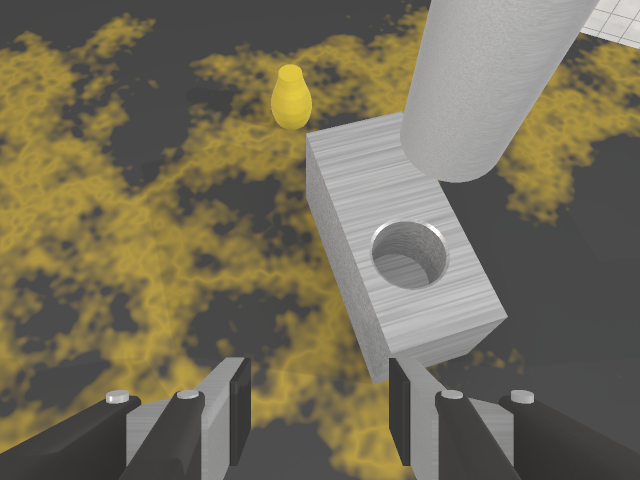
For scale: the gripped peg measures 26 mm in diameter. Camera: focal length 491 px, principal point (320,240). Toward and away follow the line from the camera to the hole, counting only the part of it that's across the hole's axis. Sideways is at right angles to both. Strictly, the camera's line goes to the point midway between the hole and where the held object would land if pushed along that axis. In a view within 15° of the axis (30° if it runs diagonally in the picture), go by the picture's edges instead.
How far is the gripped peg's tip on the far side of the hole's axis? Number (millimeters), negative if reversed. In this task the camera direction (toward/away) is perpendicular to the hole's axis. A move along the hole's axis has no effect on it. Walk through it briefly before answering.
Bottom at (449,141), hole at (409,252)
Gap along the axis ≈ 61.1 mm
Pushed straight in, it lands at (406,248)
Its miss has a component of 2.3 px to the far side
Scale that way ≈ 2.39 px/mm
Offset = 2.3 / 2.39 = 1.0 mm
=> 1.0
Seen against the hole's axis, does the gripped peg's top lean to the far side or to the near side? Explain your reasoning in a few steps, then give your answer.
If it were straight, the gripped peg would be seen about 42° from end-on
It's seen about 35° from end-on
Its top leans 42 - 35 = 7° to the near side, so its bottom points to the far side
=> Near side
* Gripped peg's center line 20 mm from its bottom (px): (470,90)
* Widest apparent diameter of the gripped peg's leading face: 87 px
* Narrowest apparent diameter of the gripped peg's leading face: 72 px
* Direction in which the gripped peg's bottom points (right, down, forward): [0.01, 0.37, 0.93]
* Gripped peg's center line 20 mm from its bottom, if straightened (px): (472,83)
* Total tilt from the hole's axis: 7°
